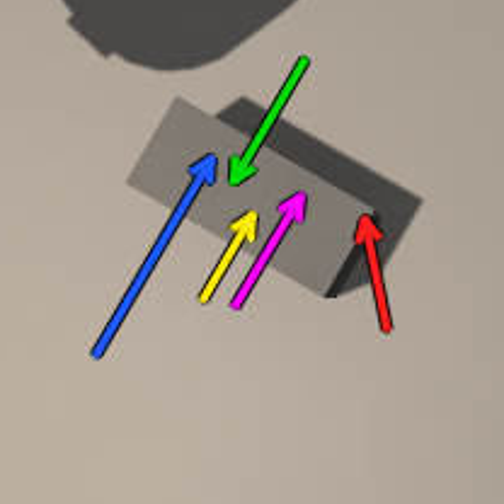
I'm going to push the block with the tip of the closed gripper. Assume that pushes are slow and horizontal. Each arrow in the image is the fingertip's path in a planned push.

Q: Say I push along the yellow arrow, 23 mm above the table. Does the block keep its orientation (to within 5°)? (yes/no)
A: yes
